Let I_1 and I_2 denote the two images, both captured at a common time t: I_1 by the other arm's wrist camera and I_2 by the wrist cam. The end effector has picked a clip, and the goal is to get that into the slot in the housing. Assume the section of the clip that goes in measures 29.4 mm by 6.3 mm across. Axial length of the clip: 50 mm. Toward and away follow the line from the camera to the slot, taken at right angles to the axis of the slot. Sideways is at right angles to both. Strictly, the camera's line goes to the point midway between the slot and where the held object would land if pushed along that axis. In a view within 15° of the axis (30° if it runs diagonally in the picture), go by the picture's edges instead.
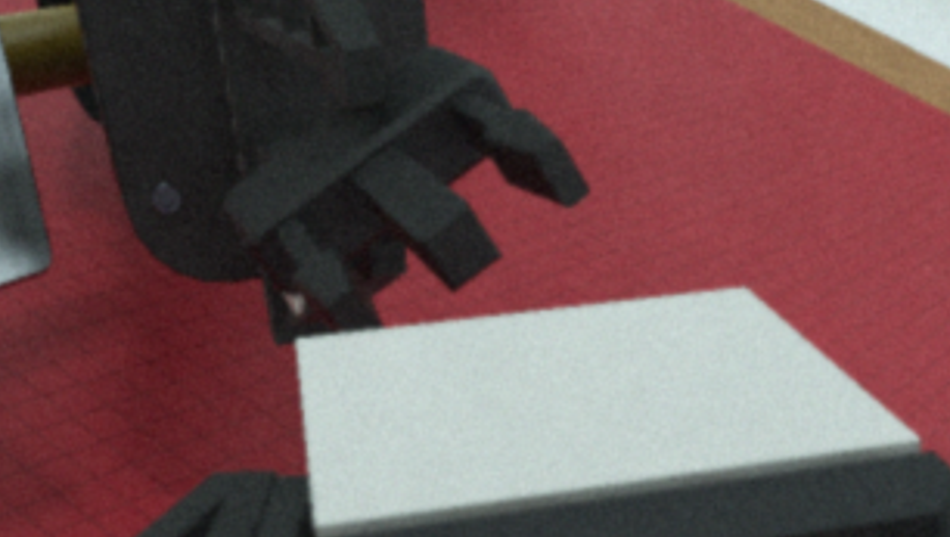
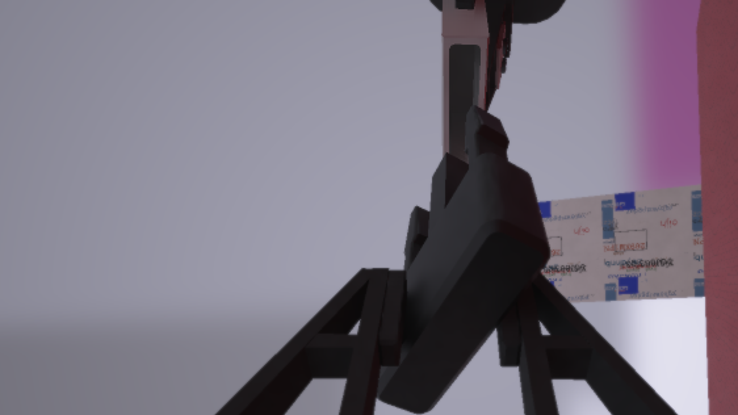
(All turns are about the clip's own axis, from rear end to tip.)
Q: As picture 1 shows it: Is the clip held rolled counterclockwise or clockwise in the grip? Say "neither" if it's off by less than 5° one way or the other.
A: Counterclockwise
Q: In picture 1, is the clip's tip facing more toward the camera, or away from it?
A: Toward
